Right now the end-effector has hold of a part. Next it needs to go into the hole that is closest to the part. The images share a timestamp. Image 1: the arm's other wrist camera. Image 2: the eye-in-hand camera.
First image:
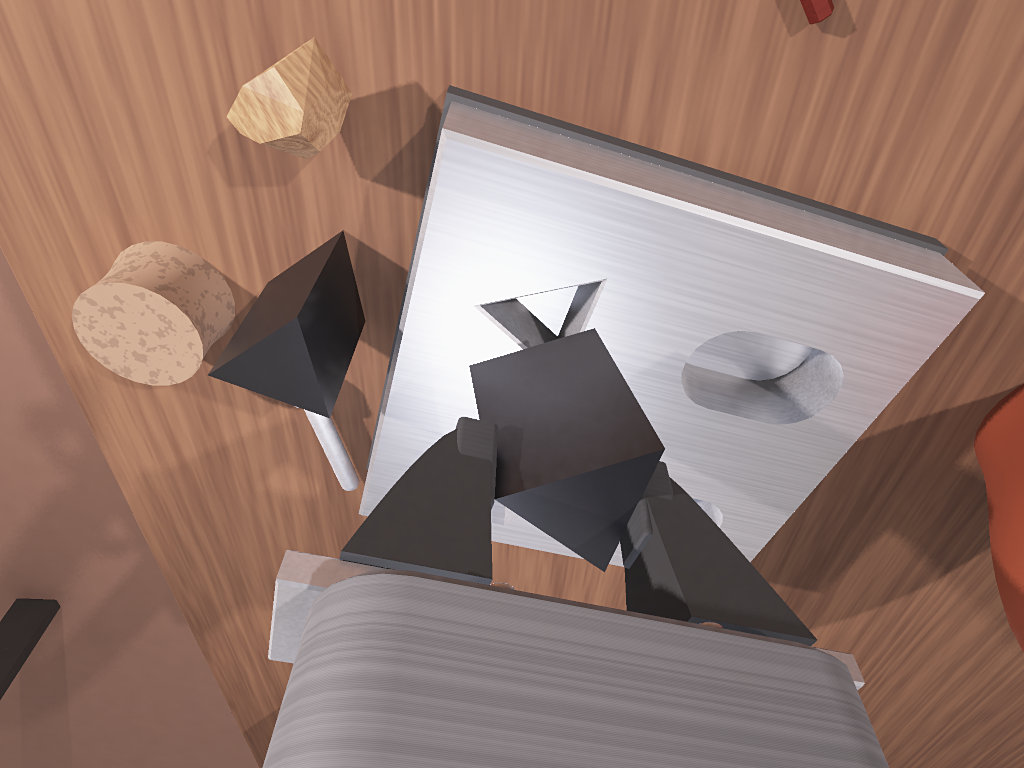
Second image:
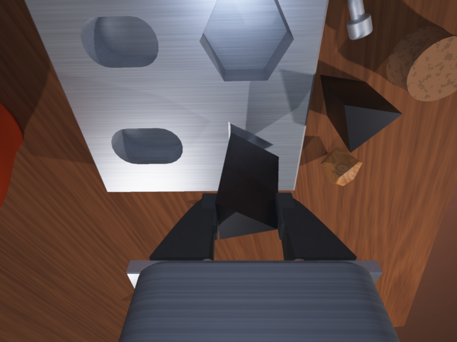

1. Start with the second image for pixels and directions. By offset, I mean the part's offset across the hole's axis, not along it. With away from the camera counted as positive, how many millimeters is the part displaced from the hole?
-6 mm
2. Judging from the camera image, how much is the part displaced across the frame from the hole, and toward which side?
1 mm toward the right
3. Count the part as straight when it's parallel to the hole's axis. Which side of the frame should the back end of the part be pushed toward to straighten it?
Right
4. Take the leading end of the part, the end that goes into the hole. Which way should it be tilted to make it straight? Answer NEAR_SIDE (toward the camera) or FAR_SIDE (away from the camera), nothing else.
FAR_SIDE
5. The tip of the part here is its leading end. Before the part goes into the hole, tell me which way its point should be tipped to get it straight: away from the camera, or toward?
Away
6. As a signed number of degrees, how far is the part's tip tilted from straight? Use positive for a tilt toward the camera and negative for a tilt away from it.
+8°
